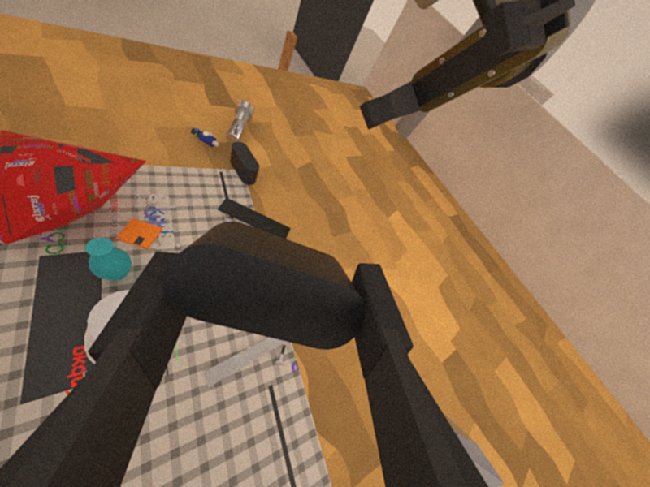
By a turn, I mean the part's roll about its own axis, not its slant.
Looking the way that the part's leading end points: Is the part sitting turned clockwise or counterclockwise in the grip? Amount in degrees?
clockwise, 17 degrees

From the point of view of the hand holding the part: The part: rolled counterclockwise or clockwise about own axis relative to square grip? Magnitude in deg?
clockwise, 17 degrees

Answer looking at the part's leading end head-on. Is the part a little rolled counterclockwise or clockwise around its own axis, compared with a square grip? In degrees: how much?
counterclockwise, 17 degrees

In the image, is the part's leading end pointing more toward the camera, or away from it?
away
